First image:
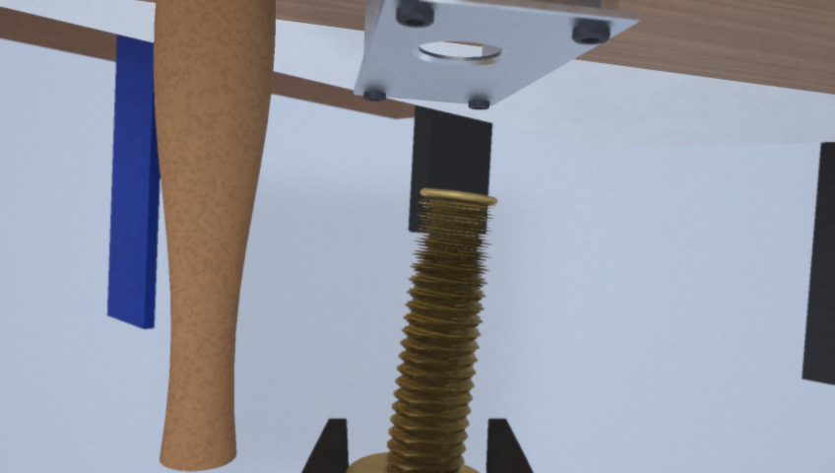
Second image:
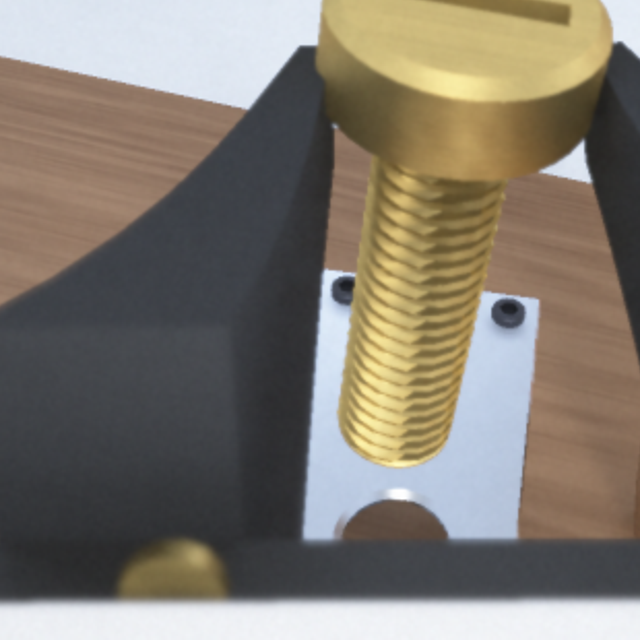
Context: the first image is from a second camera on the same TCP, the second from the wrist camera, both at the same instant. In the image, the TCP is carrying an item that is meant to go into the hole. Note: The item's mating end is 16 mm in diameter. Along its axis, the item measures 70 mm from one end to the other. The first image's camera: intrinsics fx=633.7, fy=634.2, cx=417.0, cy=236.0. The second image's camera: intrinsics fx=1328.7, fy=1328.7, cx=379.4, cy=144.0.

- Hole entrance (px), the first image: [460, 54]
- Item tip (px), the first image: [459, 193]
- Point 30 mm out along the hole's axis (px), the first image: [451, 208]
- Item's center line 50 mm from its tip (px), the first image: [426, 442]
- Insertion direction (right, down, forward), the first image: [0.06, -1.00, -0.04]
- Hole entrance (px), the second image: [395, 541]
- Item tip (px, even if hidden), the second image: [393, 423]
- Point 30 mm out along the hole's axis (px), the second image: [405, 411]
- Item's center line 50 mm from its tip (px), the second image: [444, 143]
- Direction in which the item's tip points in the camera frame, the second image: [-0.11, 0.76, 0.64]
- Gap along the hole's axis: 27 mm
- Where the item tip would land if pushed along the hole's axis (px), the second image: [386, 539]
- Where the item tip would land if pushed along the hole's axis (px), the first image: [467, 55]
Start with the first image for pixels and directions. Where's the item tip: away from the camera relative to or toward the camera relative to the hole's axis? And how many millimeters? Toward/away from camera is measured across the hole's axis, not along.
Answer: 0 mm
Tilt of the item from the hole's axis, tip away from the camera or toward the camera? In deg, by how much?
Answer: Away, 1°
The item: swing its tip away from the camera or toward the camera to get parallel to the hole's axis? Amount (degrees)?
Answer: Toward, 1°
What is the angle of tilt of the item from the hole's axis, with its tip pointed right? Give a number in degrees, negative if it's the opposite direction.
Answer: 4
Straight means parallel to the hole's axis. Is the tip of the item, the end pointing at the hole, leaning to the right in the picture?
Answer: Yes
